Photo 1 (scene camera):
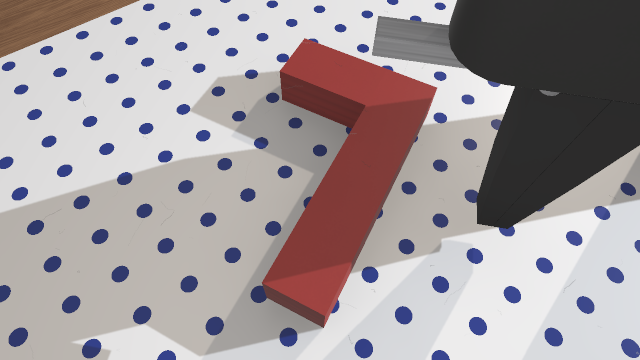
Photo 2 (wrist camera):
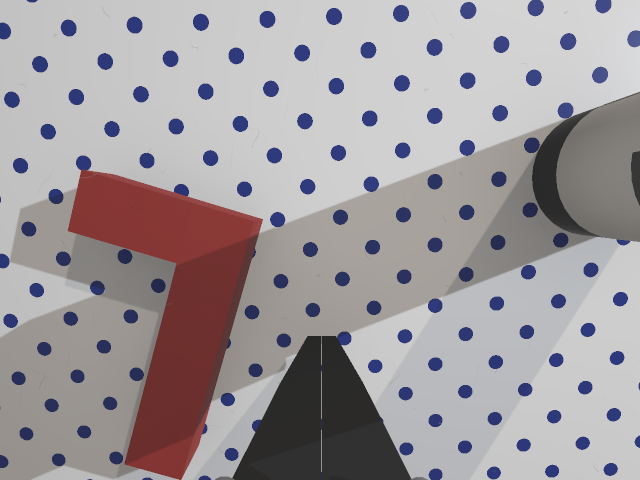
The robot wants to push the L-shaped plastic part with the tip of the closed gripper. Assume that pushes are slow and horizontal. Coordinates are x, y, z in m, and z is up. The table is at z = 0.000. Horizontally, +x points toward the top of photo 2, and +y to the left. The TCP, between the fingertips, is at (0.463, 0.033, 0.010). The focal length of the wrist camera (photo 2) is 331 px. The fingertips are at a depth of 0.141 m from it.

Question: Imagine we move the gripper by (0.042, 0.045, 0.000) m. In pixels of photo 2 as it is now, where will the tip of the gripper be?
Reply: (213, 250)

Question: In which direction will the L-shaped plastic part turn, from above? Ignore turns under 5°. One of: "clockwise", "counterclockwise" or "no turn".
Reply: counterclockwise

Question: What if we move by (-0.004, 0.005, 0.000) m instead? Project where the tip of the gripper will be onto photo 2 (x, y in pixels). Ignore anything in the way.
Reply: (309, 357)
